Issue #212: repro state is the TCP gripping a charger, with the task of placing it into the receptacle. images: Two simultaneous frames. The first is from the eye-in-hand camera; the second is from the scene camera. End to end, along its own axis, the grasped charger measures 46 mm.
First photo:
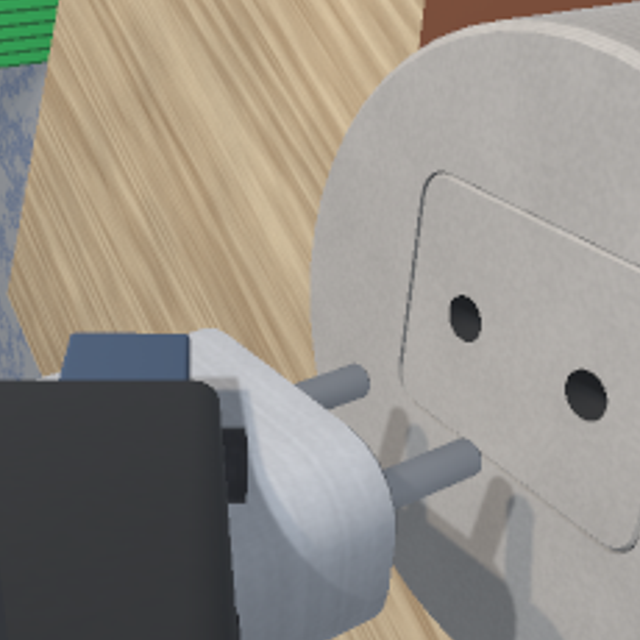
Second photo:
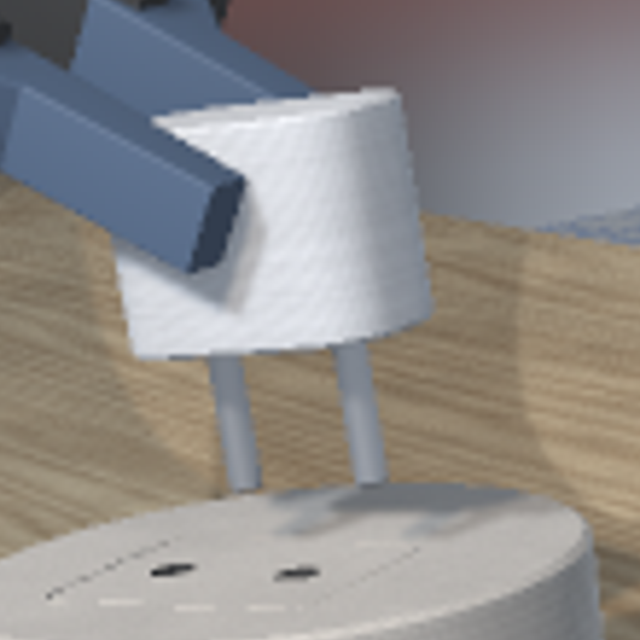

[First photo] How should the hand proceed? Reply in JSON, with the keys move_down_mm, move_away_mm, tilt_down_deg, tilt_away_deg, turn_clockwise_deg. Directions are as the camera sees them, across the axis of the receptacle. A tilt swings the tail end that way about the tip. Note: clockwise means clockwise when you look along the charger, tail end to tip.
{"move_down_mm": -2.8, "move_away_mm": -11.0, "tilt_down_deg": -2, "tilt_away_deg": 2, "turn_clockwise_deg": 0}
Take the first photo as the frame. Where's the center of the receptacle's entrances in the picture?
(521, 354)
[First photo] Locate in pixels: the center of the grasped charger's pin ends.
(413, 415)
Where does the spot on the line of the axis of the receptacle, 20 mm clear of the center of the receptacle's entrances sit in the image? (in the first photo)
(376, 400)
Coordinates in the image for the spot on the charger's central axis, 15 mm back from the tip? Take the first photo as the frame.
(310, 454)
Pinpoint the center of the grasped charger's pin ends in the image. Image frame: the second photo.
(309, 487)
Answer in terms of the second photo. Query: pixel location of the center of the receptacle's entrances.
(234, 571)
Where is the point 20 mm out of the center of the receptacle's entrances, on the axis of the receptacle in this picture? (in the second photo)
(212, 413)
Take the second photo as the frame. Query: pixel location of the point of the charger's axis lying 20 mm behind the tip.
(281, 327)
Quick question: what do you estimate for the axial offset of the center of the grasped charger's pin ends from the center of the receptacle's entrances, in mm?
8.6
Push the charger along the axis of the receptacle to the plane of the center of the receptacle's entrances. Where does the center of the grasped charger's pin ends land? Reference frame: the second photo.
(318, 554)
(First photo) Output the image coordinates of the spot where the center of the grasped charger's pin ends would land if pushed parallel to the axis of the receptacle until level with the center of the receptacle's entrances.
(469, 396)
